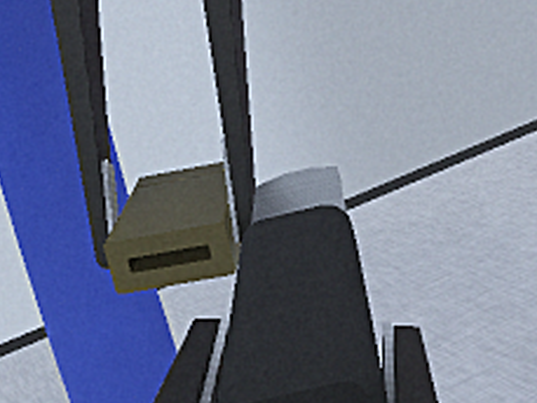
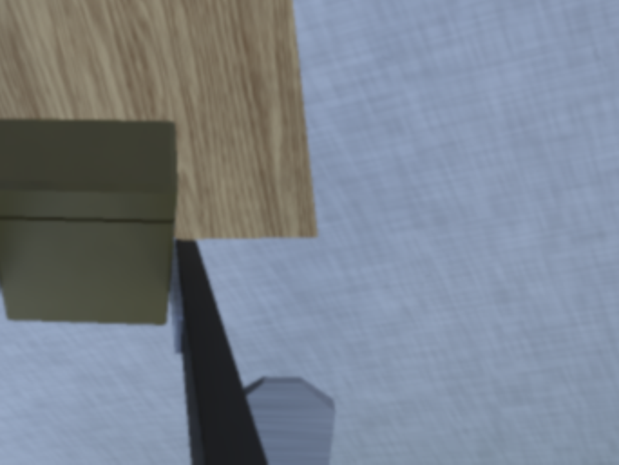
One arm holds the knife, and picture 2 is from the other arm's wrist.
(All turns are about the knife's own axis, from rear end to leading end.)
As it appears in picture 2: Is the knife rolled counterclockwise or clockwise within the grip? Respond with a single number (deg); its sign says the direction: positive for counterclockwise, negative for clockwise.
-15
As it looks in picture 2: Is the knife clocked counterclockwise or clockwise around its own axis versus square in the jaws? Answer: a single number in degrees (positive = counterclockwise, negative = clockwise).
-15
